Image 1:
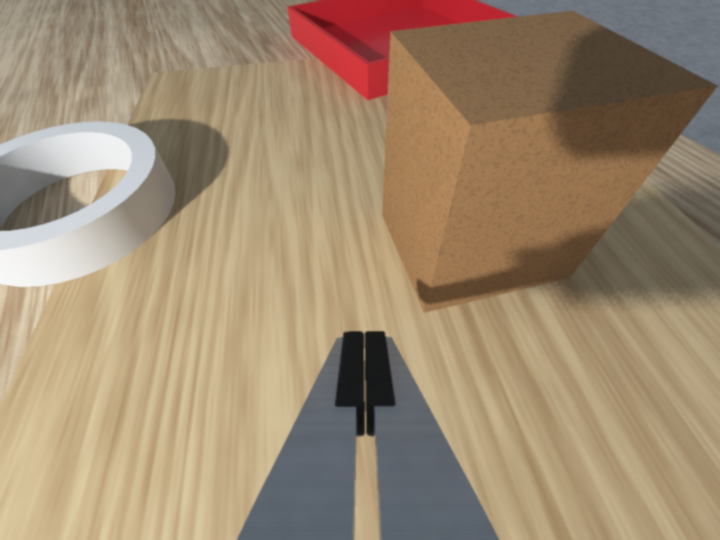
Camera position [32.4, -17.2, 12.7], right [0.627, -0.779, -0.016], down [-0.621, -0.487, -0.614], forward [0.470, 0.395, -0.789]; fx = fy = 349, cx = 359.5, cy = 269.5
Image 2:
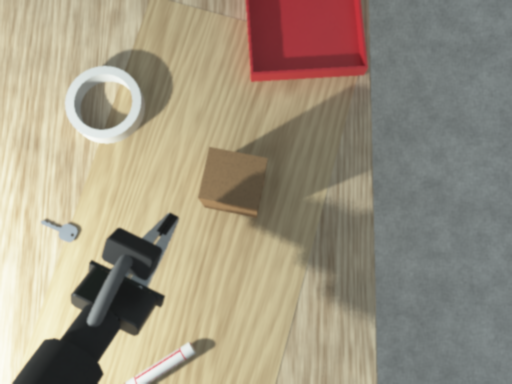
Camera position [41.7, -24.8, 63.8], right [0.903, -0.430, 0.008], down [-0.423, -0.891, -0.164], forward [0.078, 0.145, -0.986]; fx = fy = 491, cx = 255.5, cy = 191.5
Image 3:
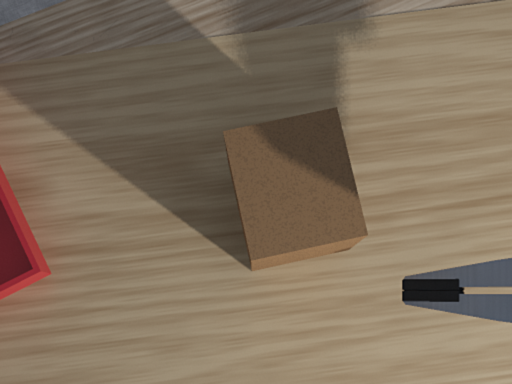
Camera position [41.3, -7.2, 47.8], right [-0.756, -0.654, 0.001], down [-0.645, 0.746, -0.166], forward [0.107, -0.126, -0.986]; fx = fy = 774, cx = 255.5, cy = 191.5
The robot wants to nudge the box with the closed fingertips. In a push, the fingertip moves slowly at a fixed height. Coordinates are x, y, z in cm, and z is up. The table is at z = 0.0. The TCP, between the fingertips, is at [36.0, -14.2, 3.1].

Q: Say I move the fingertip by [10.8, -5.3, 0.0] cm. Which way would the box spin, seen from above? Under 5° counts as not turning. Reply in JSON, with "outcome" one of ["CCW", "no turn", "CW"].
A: {"outcome": "no turn"}

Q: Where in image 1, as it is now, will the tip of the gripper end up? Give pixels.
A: [645, 220]
